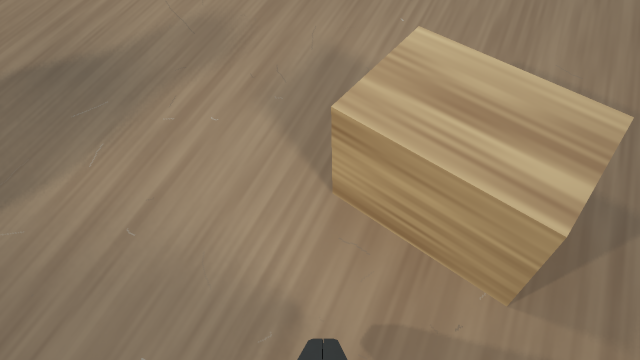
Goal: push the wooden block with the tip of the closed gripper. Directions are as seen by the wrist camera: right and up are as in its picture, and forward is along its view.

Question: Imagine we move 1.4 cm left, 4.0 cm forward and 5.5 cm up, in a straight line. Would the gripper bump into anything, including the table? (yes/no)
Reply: no

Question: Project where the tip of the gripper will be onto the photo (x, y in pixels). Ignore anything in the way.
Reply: [282, 146]

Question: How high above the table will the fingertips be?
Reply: 1.4 cm
